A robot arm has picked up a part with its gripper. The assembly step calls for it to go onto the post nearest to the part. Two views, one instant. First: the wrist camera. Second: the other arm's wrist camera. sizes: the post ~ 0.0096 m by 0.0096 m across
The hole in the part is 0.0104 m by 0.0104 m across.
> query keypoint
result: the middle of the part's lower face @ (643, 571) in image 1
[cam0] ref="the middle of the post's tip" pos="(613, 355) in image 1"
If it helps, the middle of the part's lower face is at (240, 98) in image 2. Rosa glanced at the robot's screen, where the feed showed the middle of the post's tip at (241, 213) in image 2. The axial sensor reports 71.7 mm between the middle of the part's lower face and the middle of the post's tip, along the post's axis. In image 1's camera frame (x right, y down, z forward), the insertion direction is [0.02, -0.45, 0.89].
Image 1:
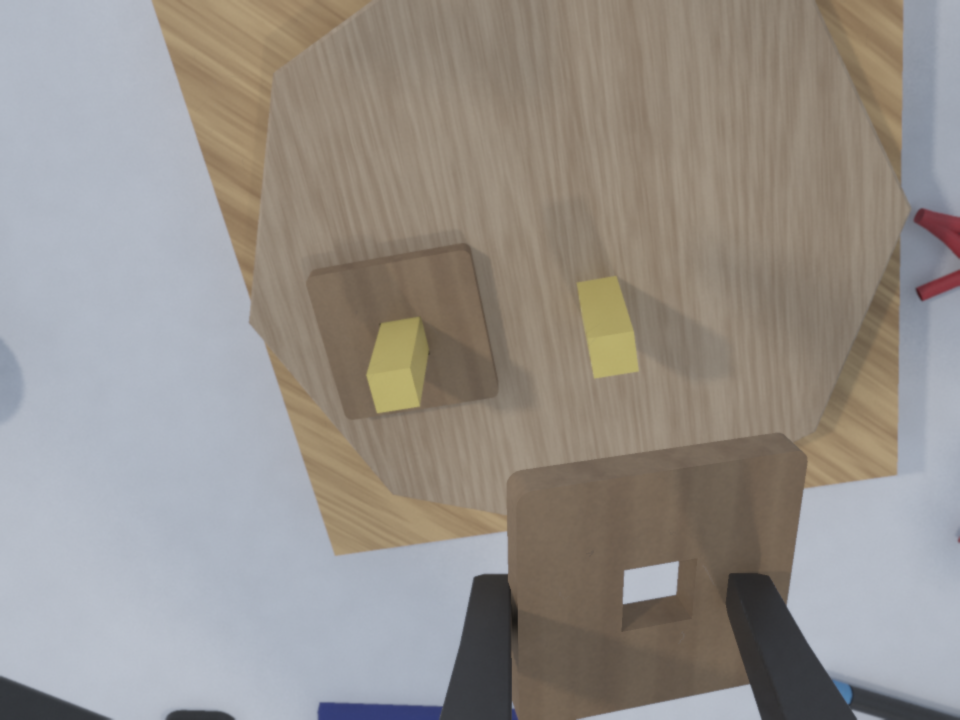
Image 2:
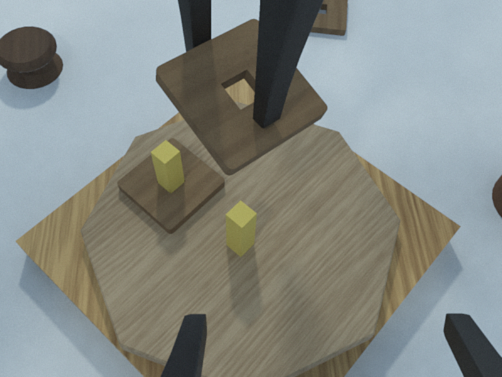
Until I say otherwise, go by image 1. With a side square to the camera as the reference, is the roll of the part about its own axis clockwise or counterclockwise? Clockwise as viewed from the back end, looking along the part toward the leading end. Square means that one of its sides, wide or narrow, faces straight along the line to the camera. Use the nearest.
clockwise
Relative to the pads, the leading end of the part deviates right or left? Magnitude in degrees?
left, 14 deg
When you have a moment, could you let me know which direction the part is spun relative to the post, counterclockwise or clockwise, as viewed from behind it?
Clockwise
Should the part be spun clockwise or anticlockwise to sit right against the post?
anticlockwise
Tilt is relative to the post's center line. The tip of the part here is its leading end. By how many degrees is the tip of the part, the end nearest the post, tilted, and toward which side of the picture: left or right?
14° to the left
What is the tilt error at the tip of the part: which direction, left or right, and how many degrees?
Left, 14°
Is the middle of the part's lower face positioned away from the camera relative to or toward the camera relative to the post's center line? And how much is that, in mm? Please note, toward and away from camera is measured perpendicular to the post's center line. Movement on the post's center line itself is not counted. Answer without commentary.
toward, 2.2 mm
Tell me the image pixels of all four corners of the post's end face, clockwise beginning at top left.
(587, 338), (633, 331), (638, 371), (594, 378)
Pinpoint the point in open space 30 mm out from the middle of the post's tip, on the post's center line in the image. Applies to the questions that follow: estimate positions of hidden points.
(631, 427)
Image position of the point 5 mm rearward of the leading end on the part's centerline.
(657, 593)
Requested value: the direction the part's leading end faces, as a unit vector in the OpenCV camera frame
[-0.22, -0.41, 0.89]
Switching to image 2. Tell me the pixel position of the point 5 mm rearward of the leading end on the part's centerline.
(243, 89)
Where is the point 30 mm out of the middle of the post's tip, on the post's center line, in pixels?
(242, 177)
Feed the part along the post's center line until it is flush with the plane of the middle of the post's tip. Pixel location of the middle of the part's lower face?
(238, 206)
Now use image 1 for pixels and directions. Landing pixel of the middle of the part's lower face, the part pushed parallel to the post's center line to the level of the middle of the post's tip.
(596, 349)
